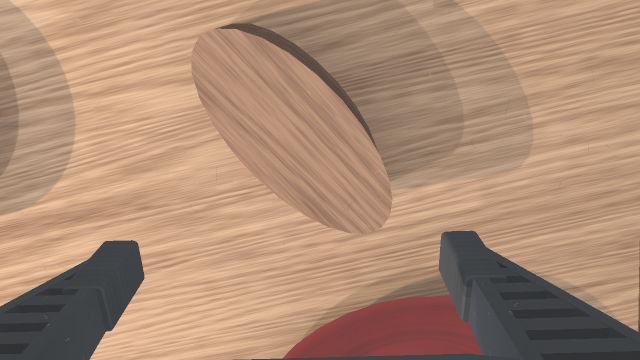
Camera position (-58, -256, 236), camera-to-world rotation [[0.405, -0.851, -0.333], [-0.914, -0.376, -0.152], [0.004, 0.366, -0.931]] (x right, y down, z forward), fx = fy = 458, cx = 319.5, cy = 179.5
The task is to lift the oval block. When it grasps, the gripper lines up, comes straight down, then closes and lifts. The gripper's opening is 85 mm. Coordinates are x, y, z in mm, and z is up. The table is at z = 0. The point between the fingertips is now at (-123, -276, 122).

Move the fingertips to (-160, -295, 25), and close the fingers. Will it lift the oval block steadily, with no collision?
No

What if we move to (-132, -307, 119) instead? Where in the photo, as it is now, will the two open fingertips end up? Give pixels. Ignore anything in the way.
(233, 310) and (507, 303)
